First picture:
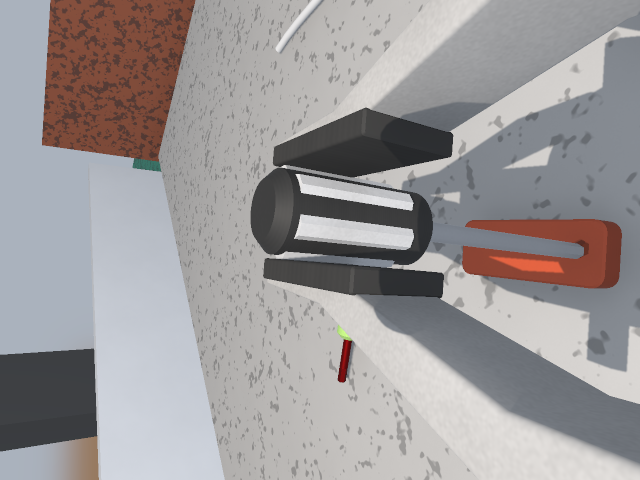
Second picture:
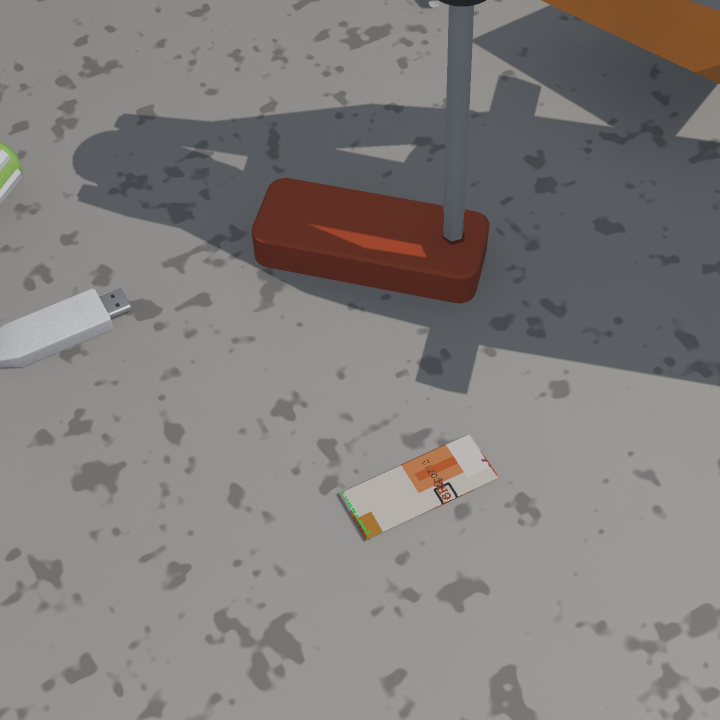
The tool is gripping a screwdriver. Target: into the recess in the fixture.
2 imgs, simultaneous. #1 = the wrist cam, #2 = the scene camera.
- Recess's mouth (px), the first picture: [580, 248]
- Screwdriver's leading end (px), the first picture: [577, 251]
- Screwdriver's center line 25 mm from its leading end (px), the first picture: [537, 246]
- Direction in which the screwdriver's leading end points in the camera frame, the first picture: [0.86, 0.09, 0.50]
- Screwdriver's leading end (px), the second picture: [453, 234]
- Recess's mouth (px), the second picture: [453, 235]
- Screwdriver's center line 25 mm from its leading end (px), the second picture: [455, 170]
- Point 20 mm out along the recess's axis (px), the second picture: [457, 186]
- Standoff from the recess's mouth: 2 mm
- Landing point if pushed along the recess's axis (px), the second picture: [453, 238]
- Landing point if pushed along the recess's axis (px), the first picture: [579, 251]
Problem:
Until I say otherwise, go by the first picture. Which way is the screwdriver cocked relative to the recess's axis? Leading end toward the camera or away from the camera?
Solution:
Toward
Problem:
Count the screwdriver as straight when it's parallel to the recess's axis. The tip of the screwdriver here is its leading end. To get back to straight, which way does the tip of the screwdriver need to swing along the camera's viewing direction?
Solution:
Away from the camera
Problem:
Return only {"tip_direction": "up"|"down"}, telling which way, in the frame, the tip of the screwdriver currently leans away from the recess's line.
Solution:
{"tip_direction": "down"}
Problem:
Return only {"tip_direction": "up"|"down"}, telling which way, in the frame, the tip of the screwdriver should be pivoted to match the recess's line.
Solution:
{"tip_direction": "up"}
